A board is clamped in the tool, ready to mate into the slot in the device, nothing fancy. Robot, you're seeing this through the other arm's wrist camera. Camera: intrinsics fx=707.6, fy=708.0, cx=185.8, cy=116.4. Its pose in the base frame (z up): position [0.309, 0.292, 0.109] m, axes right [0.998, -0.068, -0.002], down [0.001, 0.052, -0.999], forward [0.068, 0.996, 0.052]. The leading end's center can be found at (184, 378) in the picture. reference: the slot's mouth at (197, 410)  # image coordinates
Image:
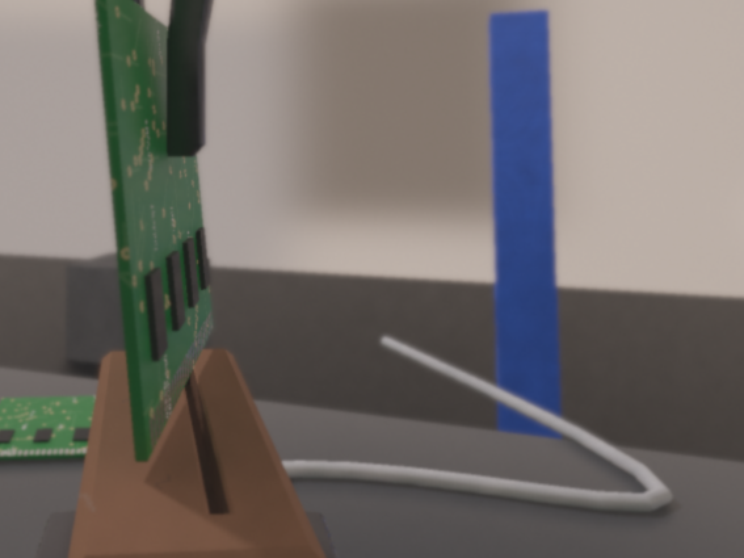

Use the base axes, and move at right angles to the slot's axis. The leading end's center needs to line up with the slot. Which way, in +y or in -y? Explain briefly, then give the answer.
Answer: Move right ≈ 2.0 mm, along [1.00, -0.07, 0.00]
Move away from the camera ≈ -7.2 mm, along [0.07, 1.00, 0.01]
y: 2.0 × -0.07 + -7.2 × 1.0 = -7.3 mm
=> -y
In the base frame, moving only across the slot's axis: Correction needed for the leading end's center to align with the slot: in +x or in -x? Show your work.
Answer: Move right ≈ 2.0 mm, along [1.00, -0.07, 0.00]
Move away from the camera ≈ -7.2 mm, along [0.07, 1.00, 0.01]
x: 2.0 × 1.0 + -7.2 × 0.07 = 1.5 mm
=> +x
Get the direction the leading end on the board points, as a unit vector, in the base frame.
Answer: [0.09, 0.01, -1.00]
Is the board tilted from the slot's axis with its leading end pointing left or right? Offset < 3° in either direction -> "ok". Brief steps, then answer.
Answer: Leading end at (184, 378)
50 mm back along its center line: (155, 68)
If it were straight, that would be at (183, 67)
The difference has a component of 27.9 px left
At about 6.13 px/mm, that's 27.9 / 6.13 = 4.6 mm
Its back end leans asin(4.6 / 50) = 5° that way, so its leading end points right
=> right
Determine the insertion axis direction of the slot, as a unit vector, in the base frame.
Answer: [0.00, 0.01, -1.00]
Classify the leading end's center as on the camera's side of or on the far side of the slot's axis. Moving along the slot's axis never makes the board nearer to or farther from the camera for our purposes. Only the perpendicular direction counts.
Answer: far side
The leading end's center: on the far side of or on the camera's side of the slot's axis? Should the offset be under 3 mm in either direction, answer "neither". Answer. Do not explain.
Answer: far side
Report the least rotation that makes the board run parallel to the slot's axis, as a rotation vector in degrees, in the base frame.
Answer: [0, 5, 0]
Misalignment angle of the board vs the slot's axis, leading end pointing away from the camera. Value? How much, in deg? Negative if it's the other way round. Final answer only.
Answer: 0
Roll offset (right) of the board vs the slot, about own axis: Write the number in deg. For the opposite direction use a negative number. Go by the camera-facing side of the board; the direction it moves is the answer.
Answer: -14
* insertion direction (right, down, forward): [0.00, 1.00, -0.05]
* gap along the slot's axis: 2.4 mm
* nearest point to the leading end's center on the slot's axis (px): (197, 394)
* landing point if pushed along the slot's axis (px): (184, 393)
